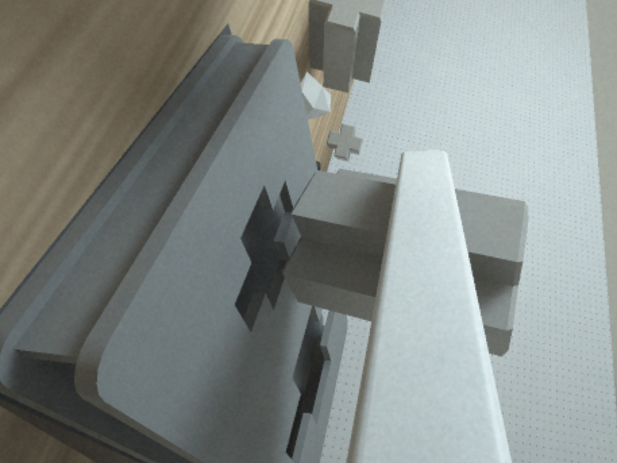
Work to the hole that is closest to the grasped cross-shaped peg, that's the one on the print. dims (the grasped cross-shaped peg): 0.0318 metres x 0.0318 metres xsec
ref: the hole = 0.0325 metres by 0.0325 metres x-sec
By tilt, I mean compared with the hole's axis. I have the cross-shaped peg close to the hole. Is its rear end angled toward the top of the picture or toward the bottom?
Bottom
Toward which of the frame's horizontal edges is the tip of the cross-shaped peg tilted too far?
Toward the top edge
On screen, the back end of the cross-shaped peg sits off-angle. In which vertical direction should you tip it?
Up
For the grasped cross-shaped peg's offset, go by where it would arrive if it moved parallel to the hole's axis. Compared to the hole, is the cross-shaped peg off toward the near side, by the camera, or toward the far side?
Toward the far side, 7 mm.
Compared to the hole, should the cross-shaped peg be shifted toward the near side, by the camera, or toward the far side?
Toward the near side, 7 mm.
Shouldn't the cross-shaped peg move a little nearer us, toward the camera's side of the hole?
Yes
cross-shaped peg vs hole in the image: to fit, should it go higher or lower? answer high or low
low
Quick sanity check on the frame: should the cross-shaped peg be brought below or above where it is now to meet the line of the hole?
Below
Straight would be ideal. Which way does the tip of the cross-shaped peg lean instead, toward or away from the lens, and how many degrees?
Away from the lens, 10°
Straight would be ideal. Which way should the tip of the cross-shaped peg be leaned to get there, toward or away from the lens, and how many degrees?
Toward the lens, 10°
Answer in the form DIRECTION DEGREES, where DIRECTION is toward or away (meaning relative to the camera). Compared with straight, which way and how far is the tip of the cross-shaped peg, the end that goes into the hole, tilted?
away 10
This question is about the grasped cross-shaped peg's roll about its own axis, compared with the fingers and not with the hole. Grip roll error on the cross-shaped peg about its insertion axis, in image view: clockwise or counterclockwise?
counterclockwise
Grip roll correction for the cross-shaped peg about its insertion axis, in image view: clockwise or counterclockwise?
clockwise
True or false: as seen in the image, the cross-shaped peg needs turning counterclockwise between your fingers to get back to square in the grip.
False
